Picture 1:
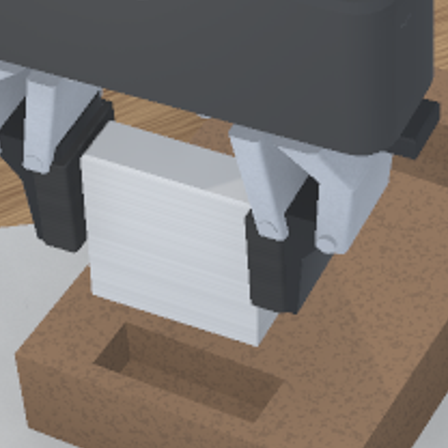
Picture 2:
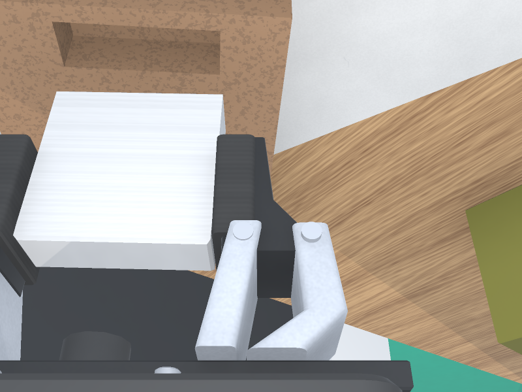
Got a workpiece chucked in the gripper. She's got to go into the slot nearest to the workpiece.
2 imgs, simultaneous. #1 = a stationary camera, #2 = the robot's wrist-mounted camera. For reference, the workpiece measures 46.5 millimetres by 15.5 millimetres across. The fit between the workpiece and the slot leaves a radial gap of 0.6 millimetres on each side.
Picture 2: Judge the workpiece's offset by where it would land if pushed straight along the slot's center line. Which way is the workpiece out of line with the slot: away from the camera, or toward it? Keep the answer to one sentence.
It is out of line away from the camera.
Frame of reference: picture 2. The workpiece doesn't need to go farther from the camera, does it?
No, it doesn't.
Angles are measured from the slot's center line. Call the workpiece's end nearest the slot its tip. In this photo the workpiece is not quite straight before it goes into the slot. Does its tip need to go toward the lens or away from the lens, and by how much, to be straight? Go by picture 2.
Away from the lens, 2°
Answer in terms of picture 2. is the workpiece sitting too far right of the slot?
yes
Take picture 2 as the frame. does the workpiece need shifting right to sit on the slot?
no
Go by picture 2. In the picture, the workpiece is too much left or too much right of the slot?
Too much right
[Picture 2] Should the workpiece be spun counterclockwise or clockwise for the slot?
Clockwise
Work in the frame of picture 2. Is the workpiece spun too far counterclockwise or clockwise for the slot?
Counterclockwise
